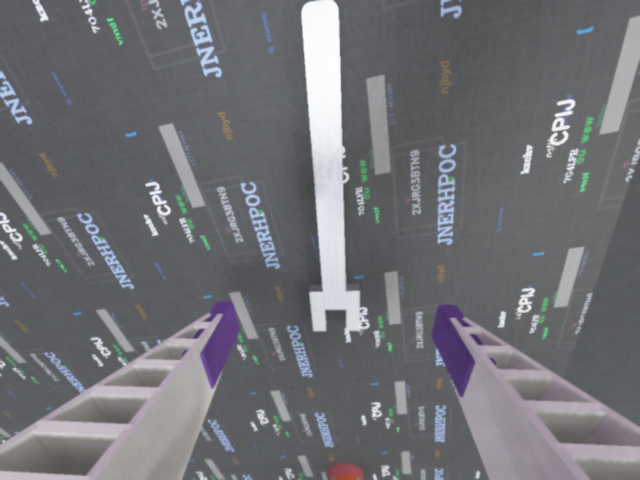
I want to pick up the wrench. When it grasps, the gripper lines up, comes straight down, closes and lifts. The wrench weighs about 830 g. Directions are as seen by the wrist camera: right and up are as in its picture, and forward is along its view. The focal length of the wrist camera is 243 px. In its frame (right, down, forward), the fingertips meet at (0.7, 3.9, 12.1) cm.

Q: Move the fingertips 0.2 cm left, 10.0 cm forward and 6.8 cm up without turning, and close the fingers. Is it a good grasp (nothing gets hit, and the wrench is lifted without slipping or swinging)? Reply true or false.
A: true

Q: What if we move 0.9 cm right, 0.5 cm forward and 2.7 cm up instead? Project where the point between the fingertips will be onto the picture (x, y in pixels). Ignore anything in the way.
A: (350, 264)

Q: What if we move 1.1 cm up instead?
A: (333, 297)

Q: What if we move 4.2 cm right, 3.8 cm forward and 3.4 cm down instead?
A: (394, 352)

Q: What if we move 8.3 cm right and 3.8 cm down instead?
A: (498, 394)

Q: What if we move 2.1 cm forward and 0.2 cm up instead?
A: (331, 303)

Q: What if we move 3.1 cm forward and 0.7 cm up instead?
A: (330, 291)

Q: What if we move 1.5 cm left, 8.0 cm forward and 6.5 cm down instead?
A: (309, 365)

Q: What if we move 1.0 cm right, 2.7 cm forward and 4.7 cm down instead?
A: (347, 381)
